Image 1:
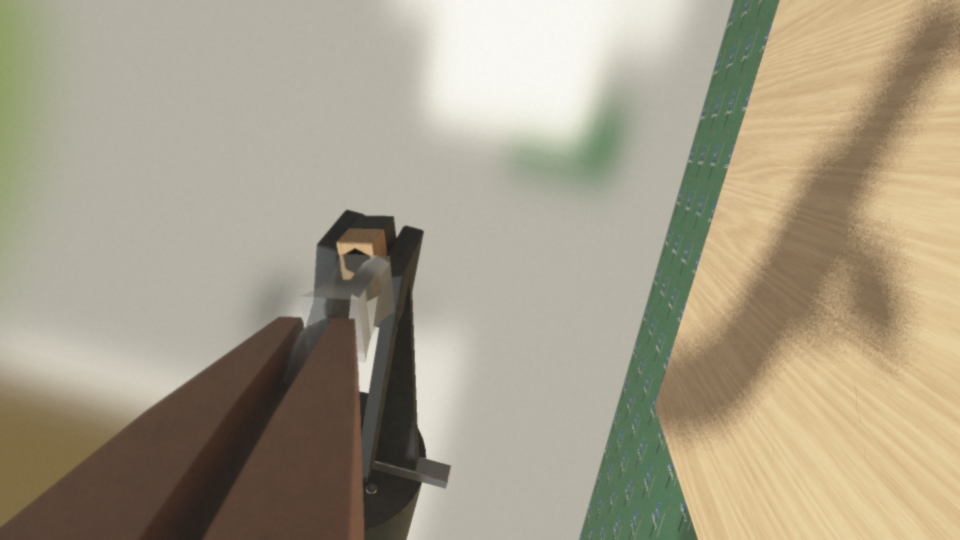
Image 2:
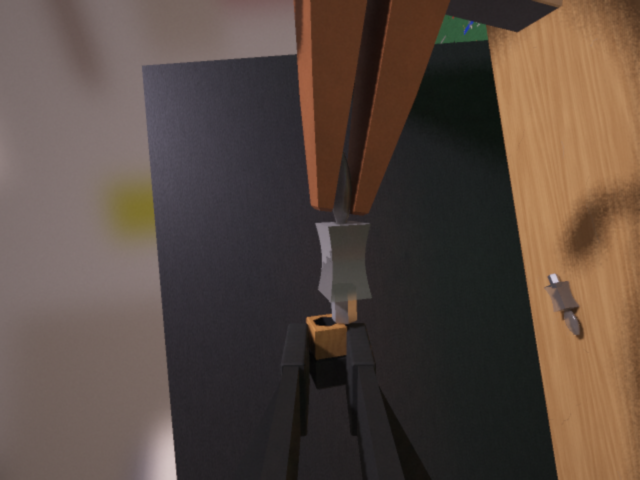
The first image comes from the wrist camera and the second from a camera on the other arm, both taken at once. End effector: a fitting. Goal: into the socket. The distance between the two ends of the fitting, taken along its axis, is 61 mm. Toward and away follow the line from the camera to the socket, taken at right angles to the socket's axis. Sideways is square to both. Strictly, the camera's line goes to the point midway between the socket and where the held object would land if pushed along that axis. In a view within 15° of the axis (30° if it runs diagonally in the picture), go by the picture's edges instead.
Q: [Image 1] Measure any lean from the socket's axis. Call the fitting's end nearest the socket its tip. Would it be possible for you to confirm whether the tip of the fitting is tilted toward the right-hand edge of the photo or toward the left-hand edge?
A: It is tilted toward the right-hand edge.

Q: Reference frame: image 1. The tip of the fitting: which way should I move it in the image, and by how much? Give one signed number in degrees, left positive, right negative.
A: 1.6°

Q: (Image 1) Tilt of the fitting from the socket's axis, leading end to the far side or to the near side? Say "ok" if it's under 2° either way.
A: Far side

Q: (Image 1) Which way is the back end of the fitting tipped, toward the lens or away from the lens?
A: Toward the lens

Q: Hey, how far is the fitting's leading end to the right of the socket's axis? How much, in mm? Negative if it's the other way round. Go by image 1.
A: 6.4

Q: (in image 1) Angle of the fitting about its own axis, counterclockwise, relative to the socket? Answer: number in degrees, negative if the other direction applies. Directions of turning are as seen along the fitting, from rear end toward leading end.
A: -0.9
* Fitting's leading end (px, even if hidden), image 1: x=378, y=268
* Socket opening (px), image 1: x=357, y=262
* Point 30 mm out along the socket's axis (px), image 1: x=317, y=314
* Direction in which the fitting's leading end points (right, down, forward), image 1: [0.14, -0.42, 0.90]
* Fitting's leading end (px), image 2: x=344, y=319
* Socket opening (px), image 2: x=325, y=321
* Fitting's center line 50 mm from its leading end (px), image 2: x=340, y=185
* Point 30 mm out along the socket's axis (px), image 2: x=323, y=242
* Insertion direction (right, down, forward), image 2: [0.03, 0.99, 0.17]
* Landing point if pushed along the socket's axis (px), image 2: x=344, y=320
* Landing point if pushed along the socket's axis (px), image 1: x=378, y=268
